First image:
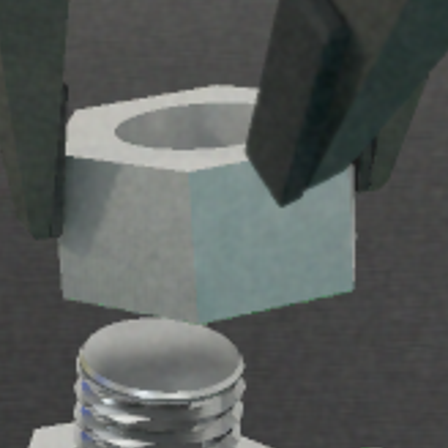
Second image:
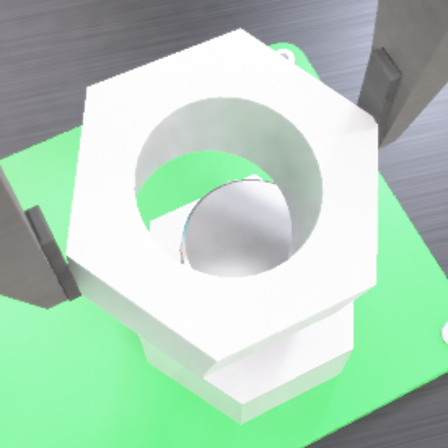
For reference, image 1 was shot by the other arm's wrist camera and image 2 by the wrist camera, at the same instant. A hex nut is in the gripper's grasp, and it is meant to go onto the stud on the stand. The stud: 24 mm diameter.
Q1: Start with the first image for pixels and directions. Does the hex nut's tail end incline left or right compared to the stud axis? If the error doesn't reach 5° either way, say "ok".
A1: Left
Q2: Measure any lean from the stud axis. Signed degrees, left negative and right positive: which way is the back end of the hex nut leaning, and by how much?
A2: -7°
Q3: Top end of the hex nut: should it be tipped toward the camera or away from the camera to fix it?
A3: toward
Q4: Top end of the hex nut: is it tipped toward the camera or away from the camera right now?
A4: away
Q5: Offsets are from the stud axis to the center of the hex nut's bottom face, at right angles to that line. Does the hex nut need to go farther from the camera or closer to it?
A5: Closer to the camera, by 2.7 mm.
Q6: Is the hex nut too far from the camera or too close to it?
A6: Too far from the camera, by 2.7 mm.
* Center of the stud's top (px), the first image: [161, 354]
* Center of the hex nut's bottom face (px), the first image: [213, 268]
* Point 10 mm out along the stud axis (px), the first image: [165, 290]
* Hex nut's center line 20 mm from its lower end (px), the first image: [204, 127]
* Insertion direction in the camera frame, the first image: [-0.02, 0.90, 0.43]
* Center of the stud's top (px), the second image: [251, 241]
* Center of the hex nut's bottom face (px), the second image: [211, 227]
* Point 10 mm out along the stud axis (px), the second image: [253, 217]
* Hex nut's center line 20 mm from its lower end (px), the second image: [229, 185]
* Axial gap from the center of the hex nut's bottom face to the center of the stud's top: 12.5 mm
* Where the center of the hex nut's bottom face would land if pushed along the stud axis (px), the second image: [212, 256]
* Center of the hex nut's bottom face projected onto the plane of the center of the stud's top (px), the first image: [207, 348]
